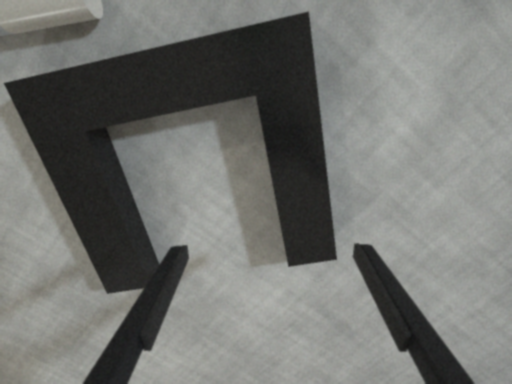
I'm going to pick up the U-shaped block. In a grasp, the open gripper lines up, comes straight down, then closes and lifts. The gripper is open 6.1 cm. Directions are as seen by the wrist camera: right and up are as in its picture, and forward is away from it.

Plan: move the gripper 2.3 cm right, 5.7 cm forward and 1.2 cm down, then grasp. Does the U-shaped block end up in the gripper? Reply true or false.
true

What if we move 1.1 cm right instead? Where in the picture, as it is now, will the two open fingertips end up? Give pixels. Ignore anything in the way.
(217, 251) and (382, 249)

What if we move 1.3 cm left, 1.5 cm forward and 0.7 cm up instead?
(166, 228) and (309, 226)
